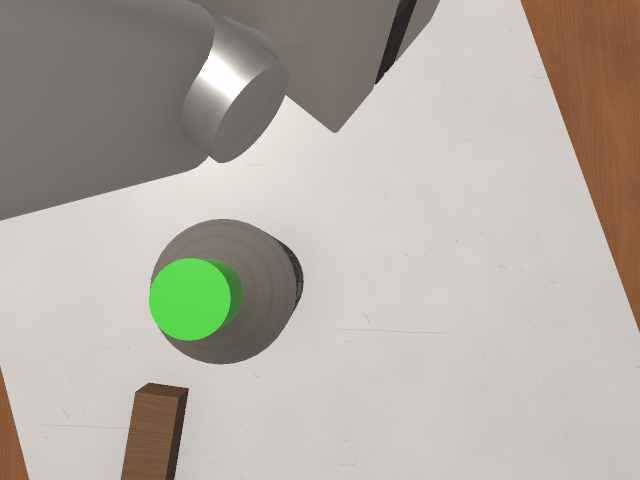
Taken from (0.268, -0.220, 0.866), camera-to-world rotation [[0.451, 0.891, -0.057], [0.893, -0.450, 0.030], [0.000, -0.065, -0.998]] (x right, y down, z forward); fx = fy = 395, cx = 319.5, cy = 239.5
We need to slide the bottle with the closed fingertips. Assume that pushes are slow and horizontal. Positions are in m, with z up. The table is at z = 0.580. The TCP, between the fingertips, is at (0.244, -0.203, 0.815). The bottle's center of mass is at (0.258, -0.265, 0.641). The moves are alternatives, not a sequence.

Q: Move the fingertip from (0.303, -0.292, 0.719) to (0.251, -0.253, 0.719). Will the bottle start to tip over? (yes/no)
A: yes

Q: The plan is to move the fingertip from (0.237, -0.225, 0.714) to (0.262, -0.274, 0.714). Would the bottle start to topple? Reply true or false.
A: true
